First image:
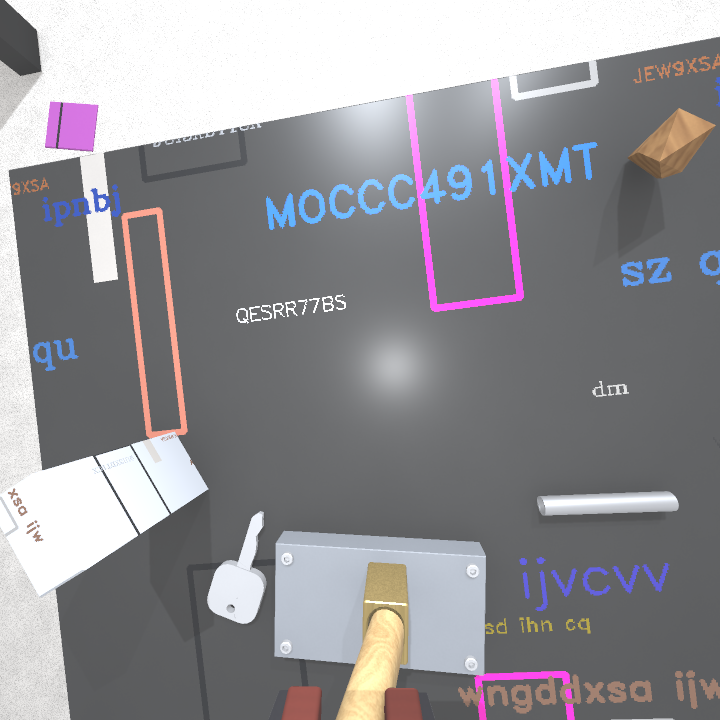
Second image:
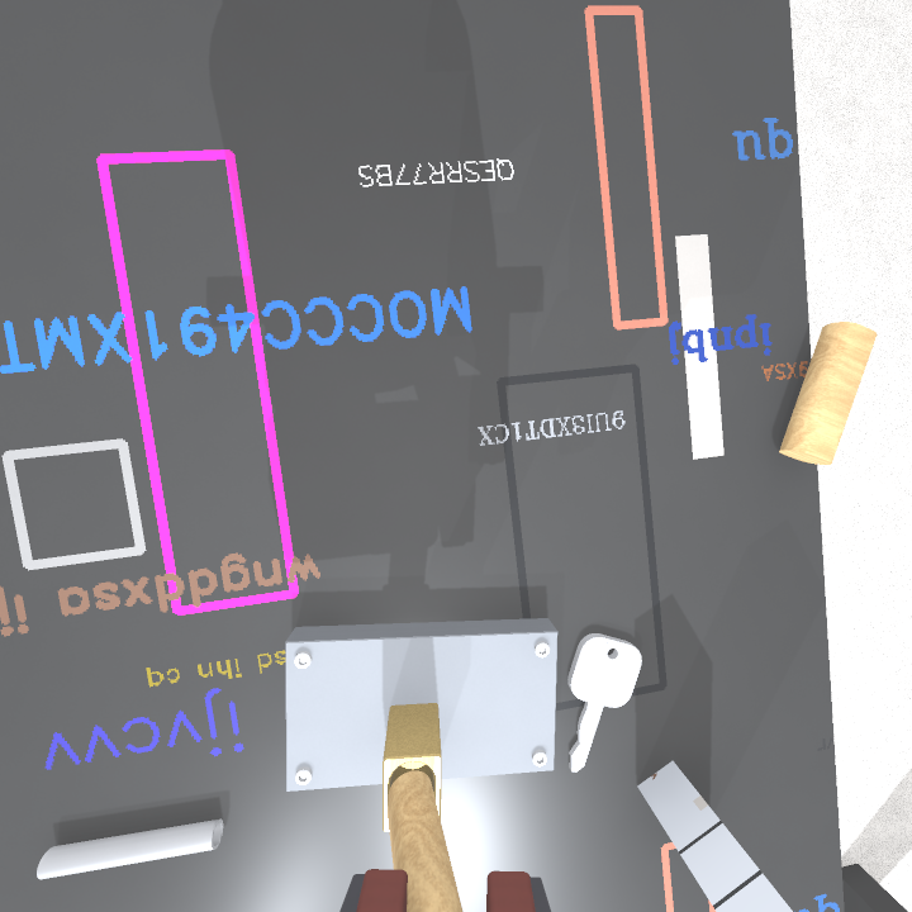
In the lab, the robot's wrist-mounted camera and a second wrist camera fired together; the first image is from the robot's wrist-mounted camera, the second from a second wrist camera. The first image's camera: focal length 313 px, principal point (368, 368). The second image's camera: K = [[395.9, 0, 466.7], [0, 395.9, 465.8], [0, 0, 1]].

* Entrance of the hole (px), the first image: (385, 633)
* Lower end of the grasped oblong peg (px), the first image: (386, 635)
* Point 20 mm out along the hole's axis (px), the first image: (383, 694)
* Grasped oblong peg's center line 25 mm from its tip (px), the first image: (366, 710)
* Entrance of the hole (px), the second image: (412, 794)
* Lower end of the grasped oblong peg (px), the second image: (409, 800)
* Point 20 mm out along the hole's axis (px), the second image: (409, 873)
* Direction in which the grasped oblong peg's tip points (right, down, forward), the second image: [-0.30, -0.09, 0.95]
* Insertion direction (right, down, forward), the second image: [-0.11, -0.05, 0.99]
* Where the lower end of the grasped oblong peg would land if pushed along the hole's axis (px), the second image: (410, 796)
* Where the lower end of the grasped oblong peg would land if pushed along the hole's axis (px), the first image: (386, 631)
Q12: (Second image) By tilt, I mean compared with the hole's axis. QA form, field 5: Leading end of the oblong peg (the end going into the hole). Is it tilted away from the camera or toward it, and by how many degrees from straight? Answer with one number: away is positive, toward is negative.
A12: -2.2°
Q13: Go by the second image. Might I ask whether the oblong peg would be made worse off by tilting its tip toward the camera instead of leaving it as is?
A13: Yes
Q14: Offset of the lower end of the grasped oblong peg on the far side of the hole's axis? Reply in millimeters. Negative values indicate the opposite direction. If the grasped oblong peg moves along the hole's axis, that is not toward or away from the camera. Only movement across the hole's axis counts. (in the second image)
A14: 0.6
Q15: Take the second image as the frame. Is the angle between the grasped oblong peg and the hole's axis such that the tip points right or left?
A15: Left
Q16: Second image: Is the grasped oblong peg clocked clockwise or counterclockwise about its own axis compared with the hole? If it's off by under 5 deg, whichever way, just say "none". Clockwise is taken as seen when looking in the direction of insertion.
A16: none
